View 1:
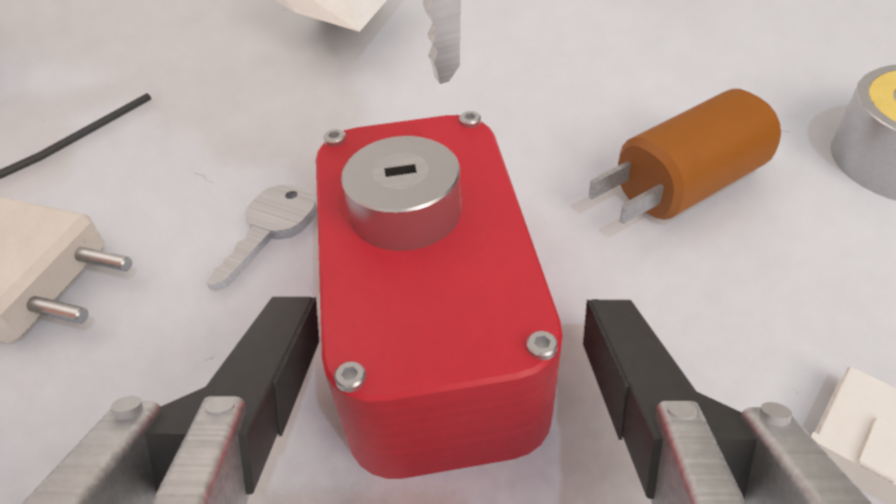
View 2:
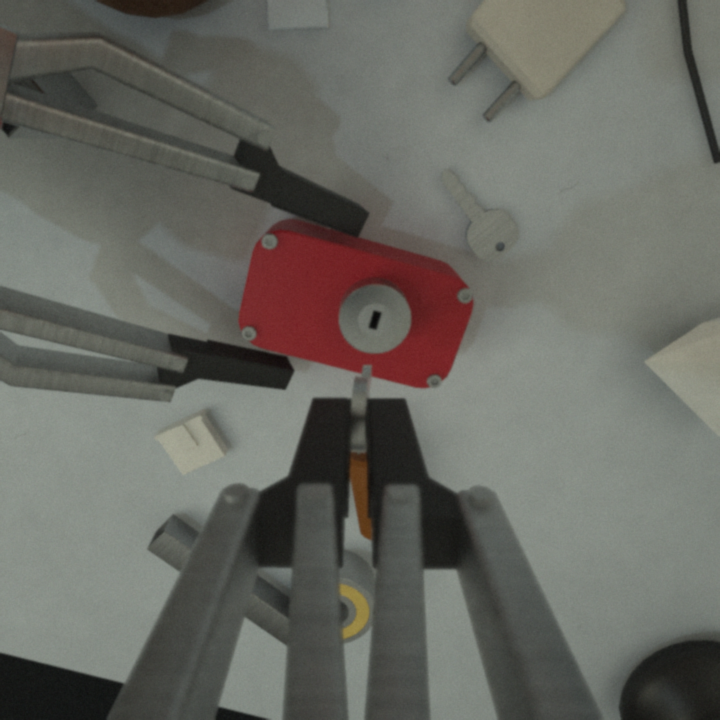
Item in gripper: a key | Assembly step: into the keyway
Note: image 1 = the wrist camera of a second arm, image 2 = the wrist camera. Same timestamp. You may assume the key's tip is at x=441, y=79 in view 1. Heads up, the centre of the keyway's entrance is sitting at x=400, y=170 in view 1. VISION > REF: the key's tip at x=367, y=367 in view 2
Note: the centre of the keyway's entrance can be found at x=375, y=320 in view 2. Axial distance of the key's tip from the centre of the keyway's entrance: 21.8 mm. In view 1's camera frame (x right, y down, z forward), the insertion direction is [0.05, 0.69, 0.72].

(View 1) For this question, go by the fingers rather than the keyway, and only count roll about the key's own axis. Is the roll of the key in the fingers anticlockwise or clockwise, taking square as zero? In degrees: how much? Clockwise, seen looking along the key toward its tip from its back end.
0°

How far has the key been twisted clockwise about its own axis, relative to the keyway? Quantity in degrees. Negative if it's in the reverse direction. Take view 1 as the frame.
-15

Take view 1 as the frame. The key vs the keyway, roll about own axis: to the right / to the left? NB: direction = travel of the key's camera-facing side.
Right

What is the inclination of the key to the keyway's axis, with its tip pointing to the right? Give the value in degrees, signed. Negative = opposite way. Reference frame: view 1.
-3

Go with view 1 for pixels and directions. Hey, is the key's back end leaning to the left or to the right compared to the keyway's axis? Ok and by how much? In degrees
3° right

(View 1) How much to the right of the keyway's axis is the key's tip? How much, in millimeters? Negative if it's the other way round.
+10.5

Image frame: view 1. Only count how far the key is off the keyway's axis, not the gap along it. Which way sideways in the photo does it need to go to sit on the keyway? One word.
left

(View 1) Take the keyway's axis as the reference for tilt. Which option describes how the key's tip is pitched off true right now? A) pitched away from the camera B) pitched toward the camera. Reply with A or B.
A
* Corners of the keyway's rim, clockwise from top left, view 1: x=384, y=168, x=415, y=163, x=417, y=172, x=385, y=177
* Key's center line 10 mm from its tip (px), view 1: x=441, y=34
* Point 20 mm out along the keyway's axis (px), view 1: x=390, y=92
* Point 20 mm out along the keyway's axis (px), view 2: x=377, y=337
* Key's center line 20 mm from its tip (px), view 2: x=363, y=393
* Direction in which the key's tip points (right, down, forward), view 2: [0.08, -0.37, 0.93]
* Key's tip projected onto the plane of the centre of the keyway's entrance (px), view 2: x=365, y=345
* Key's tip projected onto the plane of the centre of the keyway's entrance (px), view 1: x=447, y=165

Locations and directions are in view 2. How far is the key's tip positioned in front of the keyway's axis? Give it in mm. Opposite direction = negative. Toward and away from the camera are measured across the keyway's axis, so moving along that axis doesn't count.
-9.5

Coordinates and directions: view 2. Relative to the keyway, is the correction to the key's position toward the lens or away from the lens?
Toward the lens
